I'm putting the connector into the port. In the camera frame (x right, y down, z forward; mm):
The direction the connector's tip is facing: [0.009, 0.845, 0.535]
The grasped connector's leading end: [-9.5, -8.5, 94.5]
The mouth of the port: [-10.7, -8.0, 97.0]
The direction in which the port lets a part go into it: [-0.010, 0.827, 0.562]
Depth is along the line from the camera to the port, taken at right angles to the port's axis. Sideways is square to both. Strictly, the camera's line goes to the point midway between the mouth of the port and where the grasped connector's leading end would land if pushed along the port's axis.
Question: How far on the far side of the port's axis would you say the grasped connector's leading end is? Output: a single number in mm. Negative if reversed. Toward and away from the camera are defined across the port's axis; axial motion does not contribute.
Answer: -1.9

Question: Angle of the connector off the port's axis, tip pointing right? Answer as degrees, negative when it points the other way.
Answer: 1

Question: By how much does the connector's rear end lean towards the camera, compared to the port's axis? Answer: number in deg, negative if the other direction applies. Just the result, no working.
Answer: -2

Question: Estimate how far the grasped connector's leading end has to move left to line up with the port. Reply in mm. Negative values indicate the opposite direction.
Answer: 1.0
